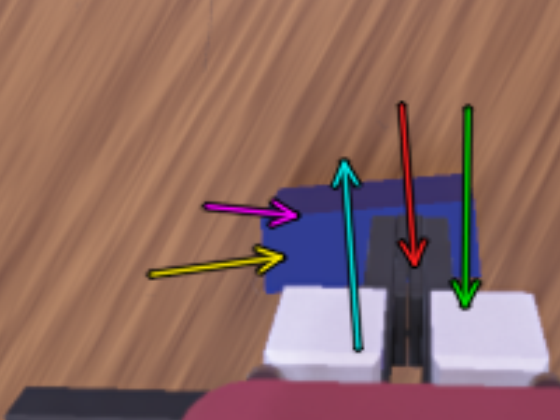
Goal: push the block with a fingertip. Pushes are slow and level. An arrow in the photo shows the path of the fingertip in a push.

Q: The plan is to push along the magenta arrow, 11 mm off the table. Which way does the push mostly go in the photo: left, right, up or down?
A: right

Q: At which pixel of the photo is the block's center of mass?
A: (373, 229)

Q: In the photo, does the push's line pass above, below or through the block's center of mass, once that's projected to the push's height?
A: Through it

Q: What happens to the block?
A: It slides along with almost no turn.
